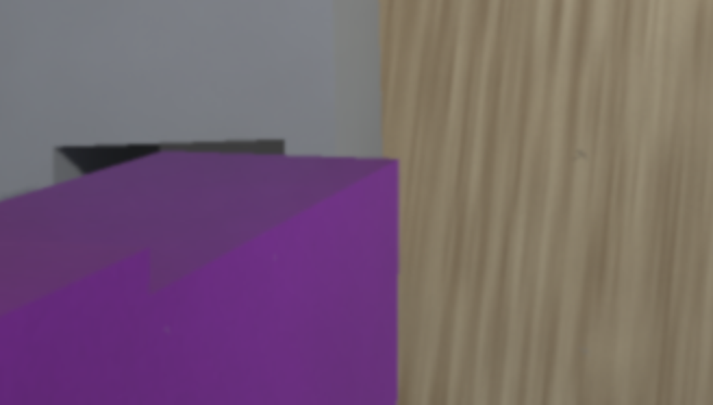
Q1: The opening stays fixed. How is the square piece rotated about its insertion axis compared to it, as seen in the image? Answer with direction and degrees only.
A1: clockwise 2 degrees

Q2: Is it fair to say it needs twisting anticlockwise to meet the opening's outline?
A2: Yes

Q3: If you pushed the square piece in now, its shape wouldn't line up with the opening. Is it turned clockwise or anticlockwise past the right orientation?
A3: It's turned clockwise past it.

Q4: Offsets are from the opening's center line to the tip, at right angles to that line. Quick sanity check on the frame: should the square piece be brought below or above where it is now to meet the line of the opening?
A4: Below

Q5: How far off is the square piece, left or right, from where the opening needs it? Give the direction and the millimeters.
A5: 20.1 mm right

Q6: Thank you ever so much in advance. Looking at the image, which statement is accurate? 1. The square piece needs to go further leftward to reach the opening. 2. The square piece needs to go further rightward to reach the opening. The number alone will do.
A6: 1

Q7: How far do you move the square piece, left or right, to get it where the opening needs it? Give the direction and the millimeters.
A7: 20.1 mm left

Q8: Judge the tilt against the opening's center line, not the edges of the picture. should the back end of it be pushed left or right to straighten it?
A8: right

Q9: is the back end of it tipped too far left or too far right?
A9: left
